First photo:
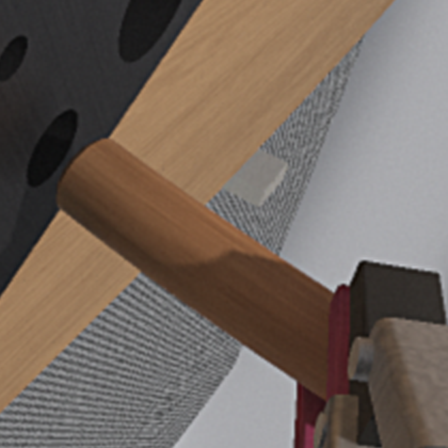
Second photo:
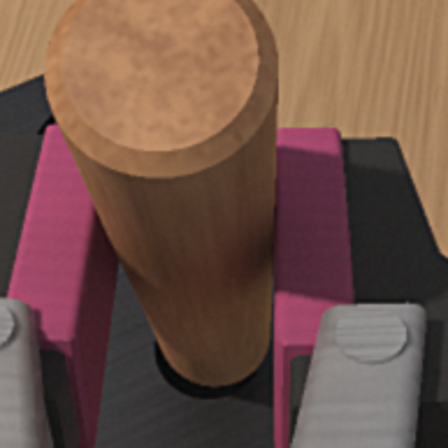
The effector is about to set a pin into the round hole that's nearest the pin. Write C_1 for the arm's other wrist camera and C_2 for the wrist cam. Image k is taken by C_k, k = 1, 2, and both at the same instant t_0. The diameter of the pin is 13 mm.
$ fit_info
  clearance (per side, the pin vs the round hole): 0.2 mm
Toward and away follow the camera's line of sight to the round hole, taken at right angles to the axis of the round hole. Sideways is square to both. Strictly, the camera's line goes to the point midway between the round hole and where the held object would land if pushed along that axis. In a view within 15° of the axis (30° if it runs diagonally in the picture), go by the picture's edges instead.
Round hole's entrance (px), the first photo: [52, 148]
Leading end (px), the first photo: [81, 170]
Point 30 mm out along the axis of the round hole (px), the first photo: [231, 248]
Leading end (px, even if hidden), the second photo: [215, 334]
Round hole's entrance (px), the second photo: [208, 348]
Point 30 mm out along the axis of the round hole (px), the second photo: [196, 253]
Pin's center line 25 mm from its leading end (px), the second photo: [206, 289]
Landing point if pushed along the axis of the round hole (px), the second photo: [217, 348]
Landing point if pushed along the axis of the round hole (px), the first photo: [52, 153]
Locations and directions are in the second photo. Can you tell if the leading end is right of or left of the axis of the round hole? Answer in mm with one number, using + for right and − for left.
1
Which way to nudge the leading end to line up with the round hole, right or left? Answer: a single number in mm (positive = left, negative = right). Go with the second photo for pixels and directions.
1
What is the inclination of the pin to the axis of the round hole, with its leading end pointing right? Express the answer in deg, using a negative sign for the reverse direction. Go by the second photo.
1
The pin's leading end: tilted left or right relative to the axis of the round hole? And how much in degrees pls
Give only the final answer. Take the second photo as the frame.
1° right
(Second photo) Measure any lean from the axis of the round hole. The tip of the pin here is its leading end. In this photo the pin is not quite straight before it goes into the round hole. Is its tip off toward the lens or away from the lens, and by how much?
Away from the lens, 9°
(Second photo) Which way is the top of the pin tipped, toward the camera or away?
toward
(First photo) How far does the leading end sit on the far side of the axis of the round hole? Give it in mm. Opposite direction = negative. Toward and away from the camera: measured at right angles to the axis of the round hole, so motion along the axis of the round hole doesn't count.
1
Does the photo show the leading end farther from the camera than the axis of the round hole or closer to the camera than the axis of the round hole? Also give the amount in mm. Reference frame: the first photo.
1 mm farther
